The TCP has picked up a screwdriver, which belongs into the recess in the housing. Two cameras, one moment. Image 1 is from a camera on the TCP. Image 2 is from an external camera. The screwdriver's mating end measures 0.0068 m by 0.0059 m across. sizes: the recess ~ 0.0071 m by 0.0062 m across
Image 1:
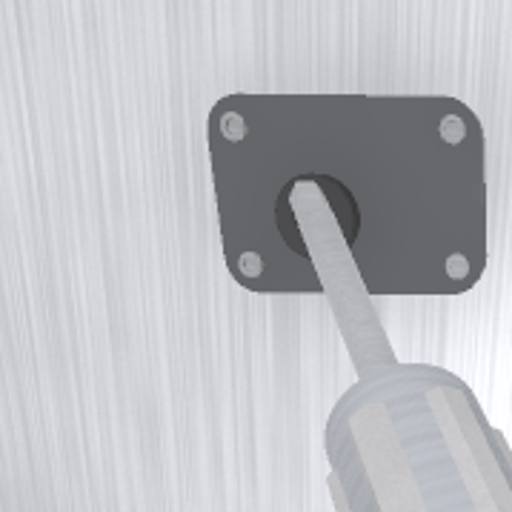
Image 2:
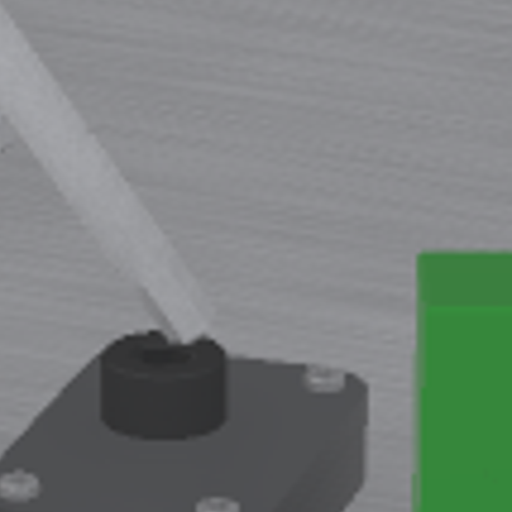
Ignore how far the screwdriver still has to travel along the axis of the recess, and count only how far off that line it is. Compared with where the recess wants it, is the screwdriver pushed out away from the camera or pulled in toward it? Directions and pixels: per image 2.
Pulled in
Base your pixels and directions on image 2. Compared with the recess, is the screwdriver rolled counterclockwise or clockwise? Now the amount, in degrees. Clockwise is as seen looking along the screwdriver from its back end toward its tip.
0 deg
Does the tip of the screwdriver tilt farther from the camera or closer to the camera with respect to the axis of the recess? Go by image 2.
Farther
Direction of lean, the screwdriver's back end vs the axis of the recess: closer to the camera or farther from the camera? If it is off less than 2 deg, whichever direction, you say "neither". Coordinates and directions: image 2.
Closer
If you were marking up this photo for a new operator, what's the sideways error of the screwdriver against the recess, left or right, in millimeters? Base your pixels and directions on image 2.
Right, 3.5 mm
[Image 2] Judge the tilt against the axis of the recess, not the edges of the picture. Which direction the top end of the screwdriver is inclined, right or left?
It is inclined to the left.
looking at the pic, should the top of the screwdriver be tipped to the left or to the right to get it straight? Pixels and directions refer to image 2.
right
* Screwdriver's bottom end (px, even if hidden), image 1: [306, 196]
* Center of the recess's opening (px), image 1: [313, 217]
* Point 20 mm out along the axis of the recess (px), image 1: [289, 220]
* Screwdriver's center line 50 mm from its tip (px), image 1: [369, 348]
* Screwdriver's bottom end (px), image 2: [193, 327]
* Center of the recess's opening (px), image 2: [164, 352]
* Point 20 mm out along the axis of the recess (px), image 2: [163, 194]
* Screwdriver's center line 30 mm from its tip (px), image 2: [62, 143]
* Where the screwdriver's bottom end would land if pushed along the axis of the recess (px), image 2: [193, 355]
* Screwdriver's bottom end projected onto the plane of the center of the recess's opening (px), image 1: [310, 196]
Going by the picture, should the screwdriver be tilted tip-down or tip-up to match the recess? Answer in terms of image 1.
tip-down
